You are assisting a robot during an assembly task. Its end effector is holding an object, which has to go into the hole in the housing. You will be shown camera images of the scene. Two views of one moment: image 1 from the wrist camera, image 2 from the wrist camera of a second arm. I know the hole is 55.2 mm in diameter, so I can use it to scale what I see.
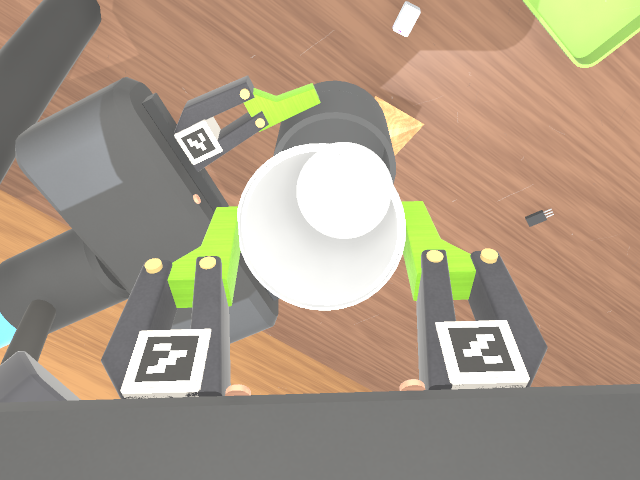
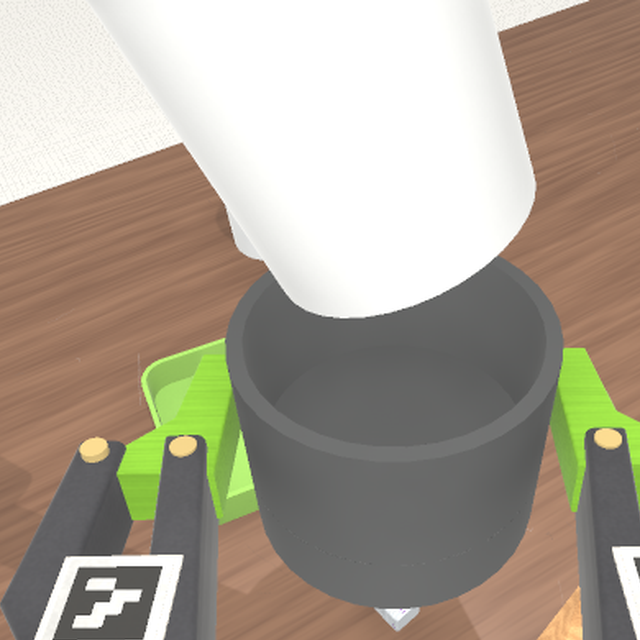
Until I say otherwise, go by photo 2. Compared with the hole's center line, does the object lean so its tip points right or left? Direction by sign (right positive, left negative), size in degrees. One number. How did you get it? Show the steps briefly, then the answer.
Tip at (401, 221)
30 mm back along its center line: (325, 54)
If it were straight, that would be at (402, 40)
The difference has a component of 77.6 px left
At about 7.09 px/mm, that's 77.6 / 7.09 = 10.9 mm
Its back end leans asin(10.9 / 30) = 21° that way, so its tip points right
Answer: 21
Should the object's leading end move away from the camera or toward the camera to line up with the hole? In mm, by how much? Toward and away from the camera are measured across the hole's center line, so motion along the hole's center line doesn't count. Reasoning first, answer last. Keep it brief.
Photo 2: tip at (401, 221), hole at (394, 330)
Photo 1: tip at (343, 192), hole at (333, 172)
Let g be the gap along the axis, d the offset away from photo 2's camera, and s the offset to the right in photo 2
s ≈ 1.4 mm
In photo 2 it looks 18.0 mm out along the axis: 0.74 g + 0.67 d = 18.0
In photo 1 it looks 4.3 mm across the axis (right is positive): 0.93 d + 0.38 s = 4.3
Solving: g = 20.7 mm, d = 4.1 mm
Answer: 4.1 mm toward
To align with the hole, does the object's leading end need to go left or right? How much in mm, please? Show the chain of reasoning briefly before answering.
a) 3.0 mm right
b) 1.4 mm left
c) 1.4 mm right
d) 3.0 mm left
Tip at (401, 221), hole at (394, 330)
Gap along the axis ≈ 20.6 mm
Pushed straight in, it lands at (401, 315)
Its miss has a component of 7.7 px right
Scale that way ≈ 5.43 px/mm
Offset = 7.7 / 5.43 = 1.4 mm
Answer: b
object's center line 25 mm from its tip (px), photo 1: (337, 202)
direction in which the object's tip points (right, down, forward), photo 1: [0.15, -0.26, 0.96]
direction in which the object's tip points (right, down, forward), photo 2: [0.37, 0.65, 0.66]
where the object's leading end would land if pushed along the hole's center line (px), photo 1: (342, 171)
